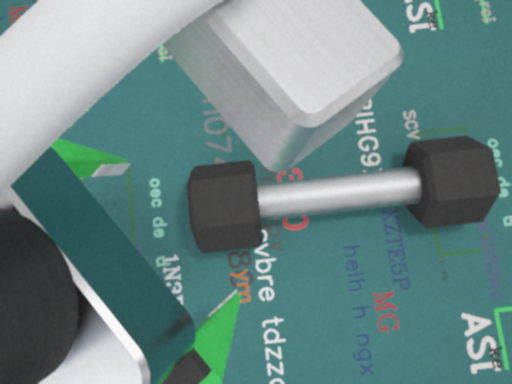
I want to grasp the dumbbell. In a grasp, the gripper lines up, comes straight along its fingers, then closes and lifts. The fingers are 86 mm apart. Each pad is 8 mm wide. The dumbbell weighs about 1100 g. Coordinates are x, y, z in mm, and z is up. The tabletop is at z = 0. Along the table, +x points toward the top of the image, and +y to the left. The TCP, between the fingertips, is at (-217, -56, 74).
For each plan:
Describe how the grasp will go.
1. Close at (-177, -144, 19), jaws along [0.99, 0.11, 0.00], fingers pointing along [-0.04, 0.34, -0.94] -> It's held firmly, and lifts cleanly.
